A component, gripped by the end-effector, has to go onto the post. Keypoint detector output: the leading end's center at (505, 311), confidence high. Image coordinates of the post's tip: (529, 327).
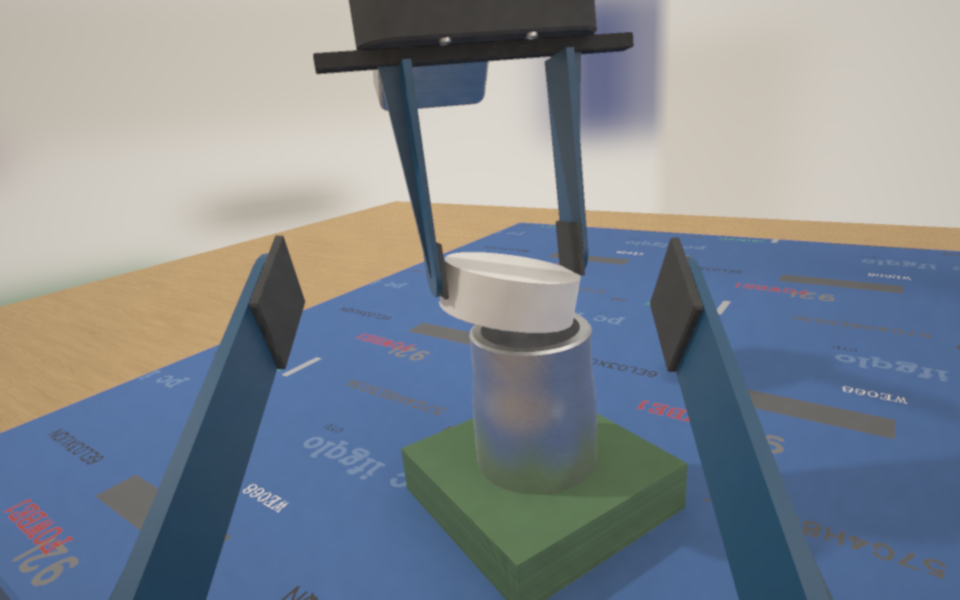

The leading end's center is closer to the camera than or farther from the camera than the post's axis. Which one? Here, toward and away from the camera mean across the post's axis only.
closer
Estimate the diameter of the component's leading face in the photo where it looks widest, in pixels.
133 px
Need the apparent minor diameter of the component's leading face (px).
35 px
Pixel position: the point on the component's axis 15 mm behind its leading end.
(510, 277)
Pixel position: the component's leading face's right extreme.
(572, 320)
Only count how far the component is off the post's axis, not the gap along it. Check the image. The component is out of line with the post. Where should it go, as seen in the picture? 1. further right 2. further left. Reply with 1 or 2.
1
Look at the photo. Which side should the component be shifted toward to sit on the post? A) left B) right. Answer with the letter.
B
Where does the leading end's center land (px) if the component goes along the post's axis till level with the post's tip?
(507, 331)
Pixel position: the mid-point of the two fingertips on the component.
(508, 283)
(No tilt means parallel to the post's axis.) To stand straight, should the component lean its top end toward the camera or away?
toward
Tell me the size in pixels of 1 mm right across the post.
2.3
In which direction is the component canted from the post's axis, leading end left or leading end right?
left
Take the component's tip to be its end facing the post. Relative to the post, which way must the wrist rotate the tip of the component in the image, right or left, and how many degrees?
Right, 12 degrees
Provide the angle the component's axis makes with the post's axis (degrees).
13°
